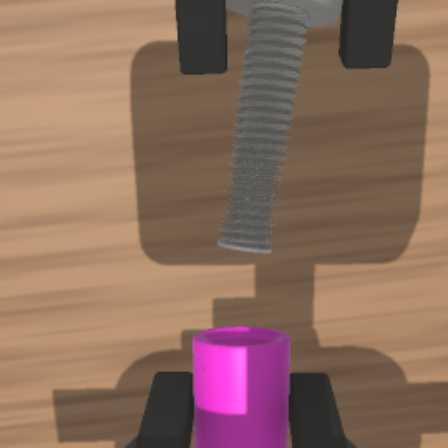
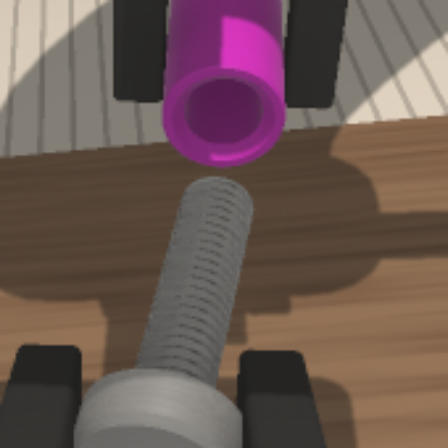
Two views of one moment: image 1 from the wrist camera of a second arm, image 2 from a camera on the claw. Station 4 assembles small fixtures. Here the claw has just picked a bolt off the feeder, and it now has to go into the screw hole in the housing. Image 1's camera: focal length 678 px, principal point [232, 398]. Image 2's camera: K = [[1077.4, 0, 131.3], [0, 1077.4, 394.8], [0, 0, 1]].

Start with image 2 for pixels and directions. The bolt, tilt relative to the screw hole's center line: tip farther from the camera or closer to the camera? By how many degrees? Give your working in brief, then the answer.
If it were straight, the bolt would be seen about 41° from end-on
It's seen about 42° from end-on
Its rear end leans 42 - 41 = 1° farther from the camera, so its tip points closer to the camera
Final answer: closer, 1°

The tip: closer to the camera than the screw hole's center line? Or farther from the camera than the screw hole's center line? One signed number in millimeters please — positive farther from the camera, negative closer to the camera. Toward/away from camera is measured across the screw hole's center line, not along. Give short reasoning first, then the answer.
Image 2: tip at [217, 203], screw hole at [223, 119]
Image 1: tip at [244, 249], screw hole at [241, 335]
Let g be the gap along the axis, d the offset away from image 2's camera, and s the offset to the right in image 2
s ≈ -0.6 mm
In image 2 it looks 13.1 mm out along the axis: 0.6 g + 0.8 d = 13.1
In image 1 it looks 18.0 mm out along the axis: 0.98 g + 0.22 d - 0.01 s = 18.0
Solving: g = 17.7 mm, d = 3.1 mm
Final answer: 3.1

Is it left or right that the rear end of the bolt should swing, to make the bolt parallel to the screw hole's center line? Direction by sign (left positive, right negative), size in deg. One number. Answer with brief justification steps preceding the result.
Tip at [217, 203]
30 mm back along its center line: [183, 341]
If it were straight, that would be at [214, 343]
The difference has a component of 30.9 px left
At about 6.97 px/mm, that's 30.9 / 6.97 = 4.4 mm
Its rear end leans asin(4.4 / 30) = 8° that way, so its tip points right
Final answer: -8
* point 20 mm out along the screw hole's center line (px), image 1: [241, 239]
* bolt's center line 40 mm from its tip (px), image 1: [275, 38]
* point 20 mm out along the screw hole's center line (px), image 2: [221, 198]
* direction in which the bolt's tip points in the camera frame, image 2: [0.21, -0.77, 0.60]
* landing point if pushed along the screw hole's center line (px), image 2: [219, 134]
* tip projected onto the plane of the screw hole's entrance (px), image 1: [243, 332]
